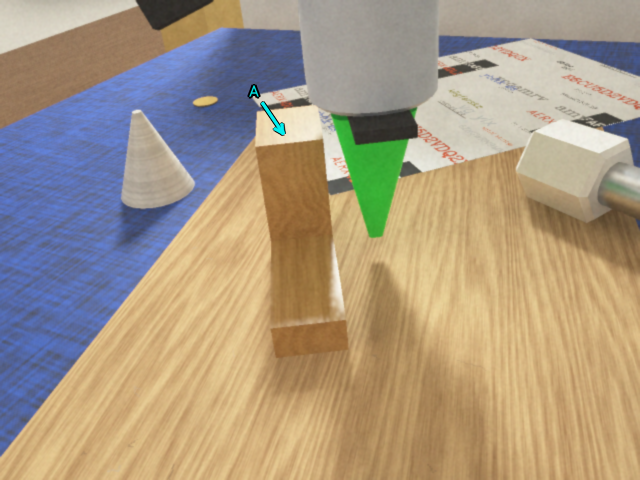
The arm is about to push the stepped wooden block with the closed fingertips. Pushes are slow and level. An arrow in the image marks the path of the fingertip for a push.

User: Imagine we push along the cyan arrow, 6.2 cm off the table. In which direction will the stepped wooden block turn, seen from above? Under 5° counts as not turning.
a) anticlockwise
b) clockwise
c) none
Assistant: c

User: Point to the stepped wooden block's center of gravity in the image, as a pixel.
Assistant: (298, 212)
